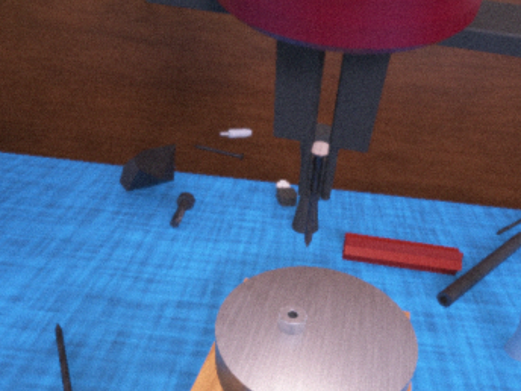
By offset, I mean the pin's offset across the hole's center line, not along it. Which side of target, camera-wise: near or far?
Far.
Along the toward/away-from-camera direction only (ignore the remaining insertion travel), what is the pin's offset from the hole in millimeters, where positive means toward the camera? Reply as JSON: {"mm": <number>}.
{"mm": -2.2}
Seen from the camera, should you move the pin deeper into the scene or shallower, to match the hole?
Shallower
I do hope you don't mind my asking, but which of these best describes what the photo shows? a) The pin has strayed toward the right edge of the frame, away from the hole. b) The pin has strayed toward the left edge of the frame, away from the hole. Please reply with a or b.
a
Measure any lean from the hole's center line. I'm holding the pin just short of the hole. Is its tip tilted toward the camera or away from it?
Away from the camera.
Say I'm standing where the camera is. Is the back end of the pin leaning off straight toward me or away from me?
Toward
